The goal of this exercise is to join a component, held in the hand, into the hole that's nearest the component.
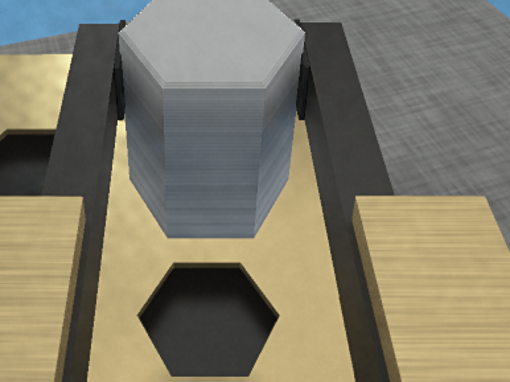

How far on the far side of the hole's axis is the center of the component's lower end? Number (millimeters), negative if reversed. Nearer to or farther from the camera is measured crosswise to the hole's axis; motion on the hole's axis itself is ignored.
0
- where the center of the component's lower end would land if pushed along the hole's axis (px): [207, 316]
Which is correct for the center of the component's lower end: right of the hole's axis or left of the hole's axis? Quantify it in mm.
0 mm
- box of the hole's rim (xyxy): [140, 262, 276, 376]
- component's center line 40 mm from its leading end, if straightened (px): [210, 37]
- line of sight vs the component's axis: 40 degrees
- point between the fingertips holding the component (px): [209, 45]
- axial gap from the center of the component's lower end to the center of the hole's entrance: 50 mm
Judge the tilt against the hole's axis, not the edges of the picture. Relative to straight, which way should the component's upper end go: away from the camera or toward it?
Its upper end should go away from the camera.
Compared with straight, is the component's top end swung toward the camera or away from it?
The top end is swung toward the camera.
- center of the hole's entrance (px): [208, 315]
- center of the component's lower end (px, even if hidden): [208, 181]
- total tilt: 3 degrees
